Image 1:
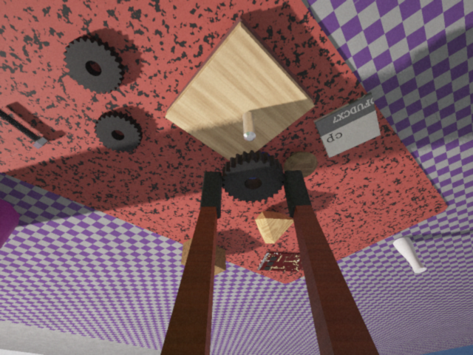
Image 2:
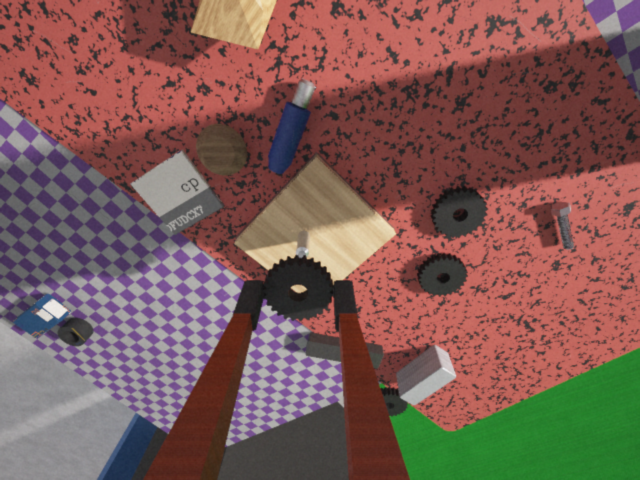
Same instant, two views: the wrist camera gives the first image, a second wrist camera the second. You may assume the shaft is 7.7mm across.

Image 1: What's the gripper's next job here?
It's lined up and straight, so slide it straight on.
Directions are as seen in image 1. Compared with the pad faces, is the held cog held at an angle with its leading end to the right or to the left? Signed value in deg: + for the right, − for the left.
0.0
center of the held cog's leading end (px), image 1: (252,173)
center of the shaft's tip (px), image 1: (249,137)
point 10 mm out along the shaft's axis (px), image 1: (250,147)
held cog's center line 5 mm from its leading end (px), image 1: (252,180)
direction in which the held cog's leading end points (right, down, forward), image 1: [-0.01, -0.72, 0.69]
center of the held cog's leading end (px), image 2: (299,284)
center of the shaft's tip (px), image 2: (302,254)
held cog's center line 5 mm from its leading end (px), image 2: (298,290)
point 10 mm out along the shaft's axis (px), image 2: (301,262)
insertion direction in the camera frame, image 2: [0.00, -0.43, 0.90]
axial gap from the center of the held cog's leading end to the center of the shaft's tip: 32 mm
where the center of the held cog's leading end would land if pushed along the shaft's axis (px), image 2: (302,254)
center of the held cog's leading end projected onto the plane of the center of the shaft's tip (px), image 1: (249,138)
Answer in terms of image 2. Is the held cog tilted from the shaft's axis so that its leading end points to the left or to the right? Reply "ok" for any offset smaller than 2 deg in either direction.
ok
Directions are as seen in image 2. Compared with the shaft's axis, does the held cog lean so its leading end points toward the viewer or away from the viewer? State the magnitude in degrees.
0.0 deg
